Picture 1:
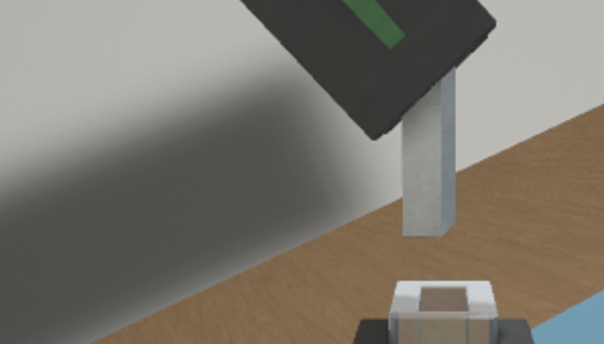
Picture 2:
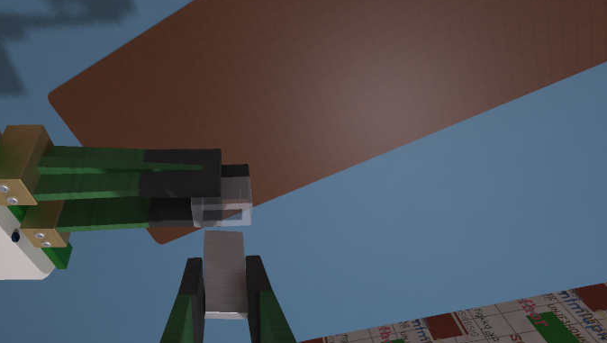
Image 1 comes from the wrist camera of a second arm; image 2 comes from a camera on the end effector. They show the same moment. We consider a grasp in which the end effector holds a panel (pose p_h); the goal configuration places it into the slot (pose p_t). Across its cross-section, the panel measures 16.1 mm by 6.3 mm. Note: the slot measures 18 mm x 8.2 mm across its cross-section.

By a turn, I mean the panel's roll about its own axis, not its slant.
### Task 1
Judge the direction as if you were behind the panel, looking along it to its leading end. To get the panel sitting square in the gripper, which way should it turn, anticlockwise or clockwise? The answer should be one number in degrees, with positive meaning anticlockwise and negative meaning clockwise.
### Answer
8

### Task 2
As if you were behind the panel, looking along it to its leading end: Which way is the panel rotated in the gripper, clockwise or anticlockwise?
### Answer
Clockwise

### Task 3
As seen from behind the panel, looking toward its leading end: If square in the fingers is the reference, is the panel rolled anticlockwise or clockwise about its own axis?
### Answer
Clockwise

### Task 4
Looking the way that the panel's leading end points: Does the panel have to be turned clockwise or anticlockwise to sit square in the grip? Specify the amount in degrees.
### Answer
Anticlockwise, 8°
